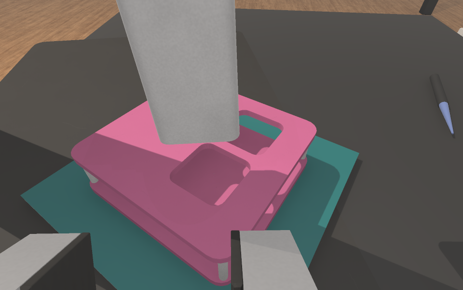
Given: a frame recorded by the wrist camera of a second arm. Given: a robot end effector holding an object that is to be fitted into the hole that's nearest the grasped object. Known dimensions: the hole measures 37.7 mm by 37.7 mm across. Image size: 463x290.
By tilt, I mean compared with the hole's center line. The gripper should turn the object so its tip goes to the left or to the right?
So the tip goes to the left.
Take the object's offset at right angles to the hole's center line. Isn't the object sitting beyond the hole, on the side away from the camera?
No
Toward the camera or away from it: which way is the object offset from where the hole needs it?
Toward
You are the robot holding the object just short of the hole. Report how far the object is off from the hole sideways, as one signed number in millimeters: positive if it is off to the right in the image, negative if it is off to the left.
-2.6 mm
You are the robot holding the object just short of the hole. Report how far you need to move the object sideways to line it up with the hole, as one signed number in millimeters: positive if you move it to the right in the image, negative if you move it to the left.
+2.6 mm
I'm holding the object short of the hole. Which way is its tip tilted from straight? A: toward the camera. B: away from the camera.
A
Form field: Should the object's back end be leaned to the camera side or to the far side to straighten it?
The back end should be leaned 2° to the camera side.
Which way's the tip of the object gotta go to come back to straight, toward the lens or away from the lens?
Away
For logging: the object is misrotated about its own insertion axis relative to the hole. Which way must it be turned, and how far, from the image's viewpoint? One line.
clockwise 36 degrees
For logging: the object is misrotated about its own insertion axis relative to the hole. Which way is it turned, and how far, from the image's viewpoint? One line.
counterclockwise 36 degrees
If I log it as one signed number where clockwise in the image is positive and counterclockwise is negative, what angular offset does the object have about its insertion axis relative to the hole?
-36°
